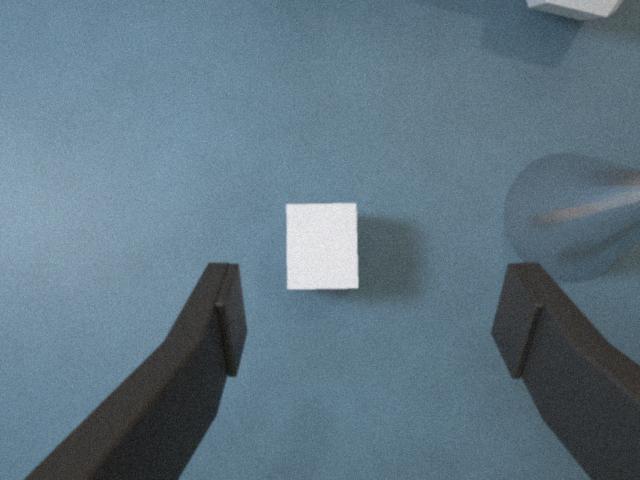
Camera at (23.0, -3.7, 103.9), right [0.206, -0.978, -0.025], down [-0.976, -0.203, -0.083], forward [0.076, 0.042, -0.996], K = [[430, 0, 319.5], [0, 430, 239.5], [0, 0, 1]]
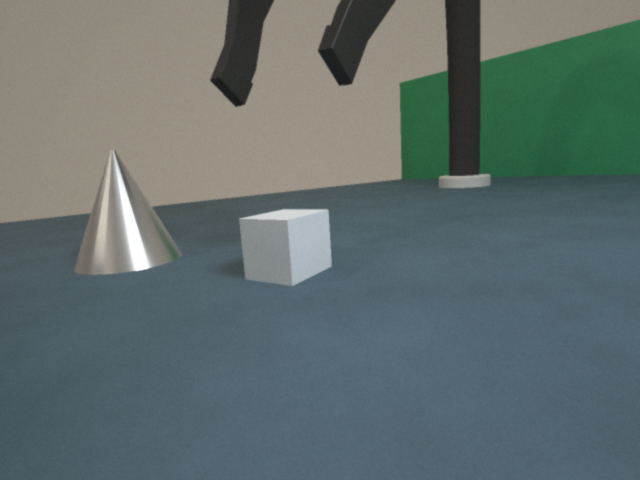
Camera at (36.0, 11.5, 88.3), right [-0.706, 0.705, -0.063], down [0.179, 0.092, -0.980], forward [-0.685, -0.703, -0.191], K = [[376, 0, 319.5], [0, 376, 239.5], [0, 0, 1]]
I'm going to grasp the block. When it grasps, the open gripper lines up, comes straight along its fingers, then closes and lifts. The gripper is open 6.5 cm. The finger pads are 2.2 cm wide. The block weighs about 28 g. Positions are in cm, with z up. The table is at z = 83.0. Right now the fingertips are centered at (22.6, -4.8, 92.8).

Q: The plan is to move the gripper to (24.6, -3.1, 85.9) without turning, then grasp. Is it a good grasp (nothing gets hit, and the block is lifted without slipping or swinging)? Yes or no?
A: Yes

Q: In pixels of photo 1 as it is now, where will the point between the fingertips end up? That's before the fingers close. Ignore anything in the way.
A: (324, 235)

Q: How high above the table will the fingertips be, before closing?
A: 2.9 cm
